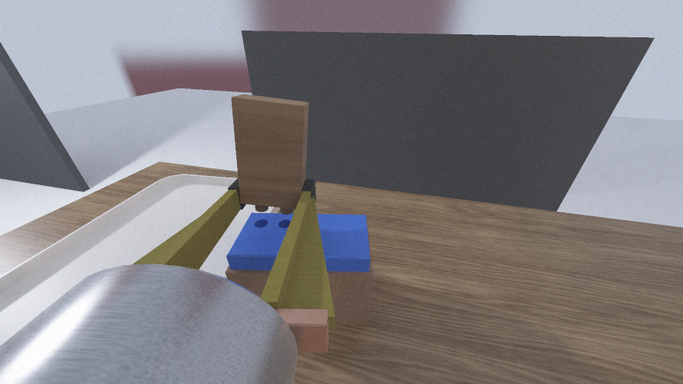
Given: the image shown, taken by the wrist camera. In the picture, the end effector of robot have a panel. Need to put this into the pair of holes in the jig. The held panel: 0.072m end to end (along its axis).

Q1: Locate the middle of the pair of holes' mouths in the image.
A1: (273, 223)

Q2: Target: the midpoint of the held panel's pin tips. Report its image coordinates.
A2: (274, 210)

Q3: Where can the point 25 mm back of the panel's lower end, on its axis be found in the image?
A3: (273, 177)

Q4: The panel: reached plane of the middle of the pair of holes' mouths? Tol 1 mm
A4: No

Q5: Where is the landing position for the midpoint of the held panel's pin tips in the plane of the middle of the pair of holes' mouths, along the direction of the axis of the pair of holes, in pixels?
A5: (276, 224)

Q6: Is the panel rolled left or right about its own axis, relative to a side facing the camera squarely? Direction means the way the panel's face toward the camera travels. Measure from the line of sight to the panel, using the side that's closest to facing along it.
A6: Left

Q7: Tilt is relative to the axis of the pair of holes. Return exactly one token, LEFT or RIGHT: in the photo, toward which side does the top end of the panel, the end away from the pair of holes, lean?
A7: RIGHT

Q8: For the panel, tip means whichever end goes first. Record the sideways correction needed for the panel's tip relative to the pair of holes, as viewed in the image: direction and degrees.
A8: Right, 7.0°

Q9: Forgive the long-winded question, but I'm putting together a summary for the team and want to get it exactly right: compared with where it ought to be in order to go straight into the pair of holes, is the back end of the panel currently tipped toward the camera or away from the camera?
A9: Away

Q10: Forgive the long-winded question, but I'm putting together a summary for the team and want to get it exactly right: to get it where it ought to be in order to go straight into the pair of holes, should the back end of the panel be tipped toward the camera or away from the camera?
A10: Toward
